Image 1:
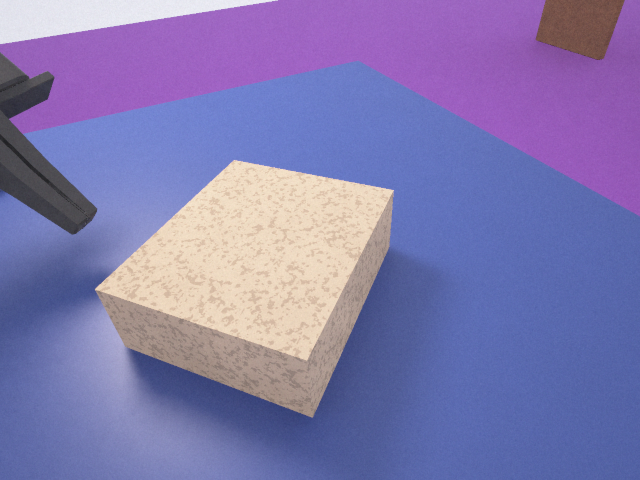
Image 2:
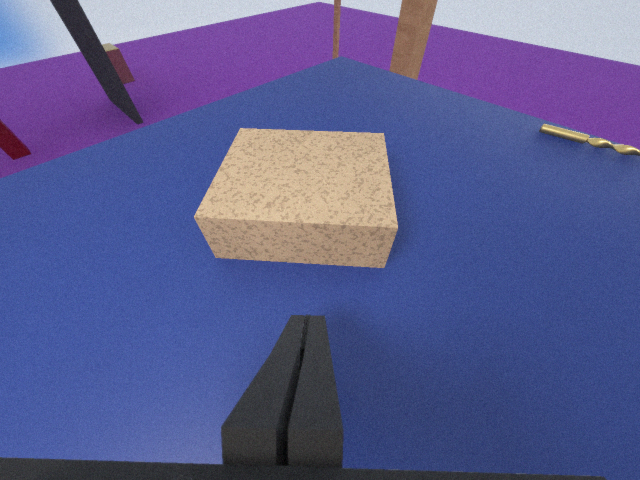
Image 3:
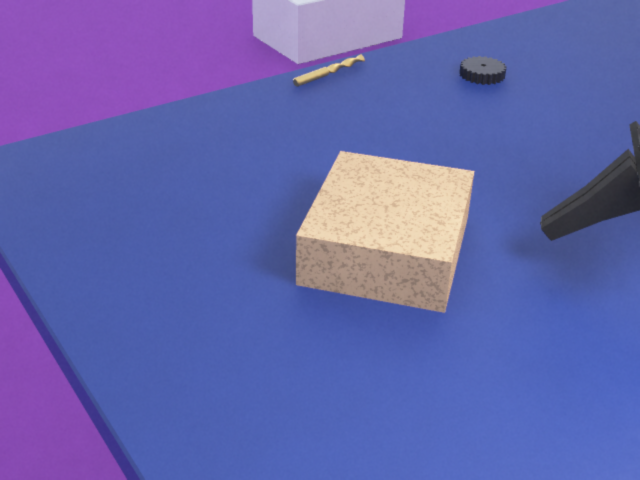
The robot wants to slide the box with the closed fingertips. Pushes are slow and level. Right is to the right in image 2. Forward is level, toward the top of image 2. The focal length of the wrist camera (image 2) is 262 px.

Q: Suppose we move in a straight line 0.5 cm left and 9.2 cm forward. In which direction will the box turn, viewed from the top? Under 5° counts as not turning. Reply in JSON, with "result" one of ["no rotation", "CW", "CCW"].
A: {"result": "no rotation"}
